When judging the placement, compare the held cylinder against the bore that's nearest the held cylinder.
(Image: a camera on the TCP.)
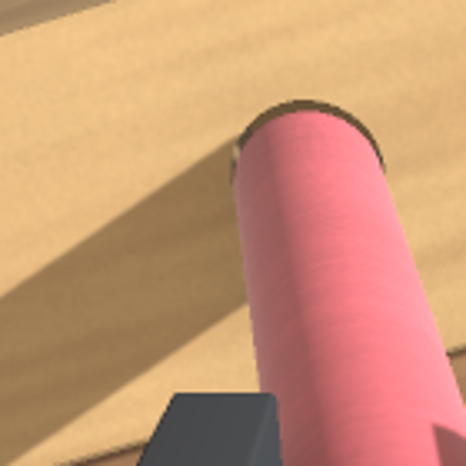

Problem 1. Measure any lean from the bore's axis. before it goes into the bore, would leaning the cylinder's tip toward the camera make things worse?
no

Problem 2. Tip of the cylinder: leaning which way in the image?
Left

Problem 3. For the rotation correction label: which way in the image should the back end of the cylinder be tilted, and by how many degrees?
Left, 5.7°
